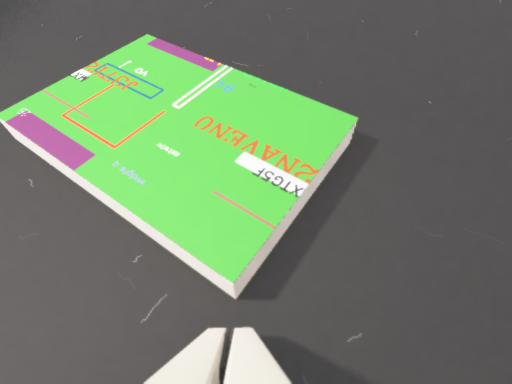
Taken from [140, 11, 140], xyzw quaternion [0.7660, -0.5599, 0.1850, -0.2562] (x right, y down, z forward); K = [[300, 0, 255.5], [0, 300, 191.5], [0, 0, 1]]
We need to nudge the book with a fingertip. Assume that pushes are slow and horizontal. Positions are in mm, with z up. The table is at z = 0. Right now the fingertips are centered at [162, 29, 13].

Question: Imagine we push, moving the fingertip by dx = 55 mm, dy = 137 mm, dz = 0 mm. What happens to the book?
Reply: It slides along with almost no turn.
